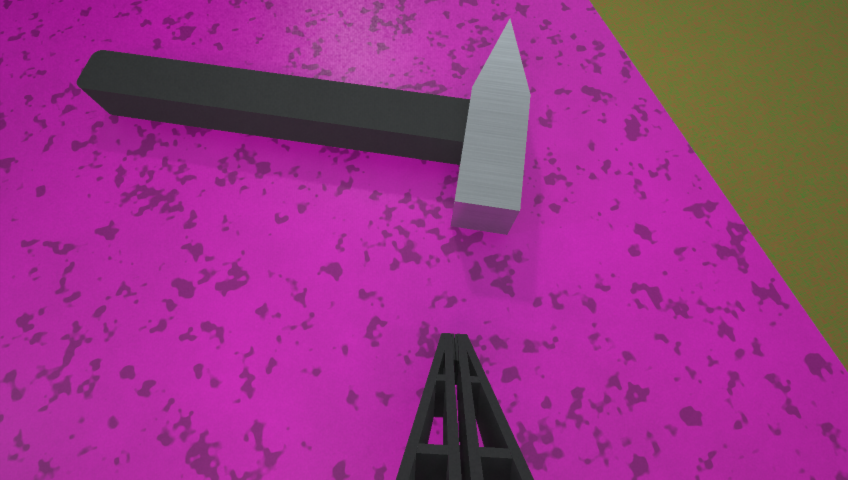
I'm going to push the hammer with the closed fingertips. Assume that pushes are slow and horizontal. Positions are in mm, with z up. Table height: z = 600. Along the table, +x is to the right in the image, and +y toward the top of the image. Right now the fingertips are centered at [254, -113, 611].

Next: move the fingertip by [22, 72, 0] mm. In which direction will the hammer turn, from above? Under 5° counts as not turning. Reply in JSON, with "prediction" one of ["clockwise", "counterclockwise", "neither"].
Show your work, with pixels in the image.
The push goes from [453, 345] to [500, 169].
In the image, it goes mostly up.
The center of mass is at [468, 135].
The push's line passes right of the center of mass.
Pushing up, right of the center of mass, turns it counterclockwise.
Answer: {"prediction": "counterclockwise"}

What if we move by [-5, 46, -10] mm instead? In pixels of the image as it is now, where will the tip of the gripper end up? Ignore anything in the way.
[435, 236]

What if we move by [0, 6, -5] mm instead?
[452, 329]
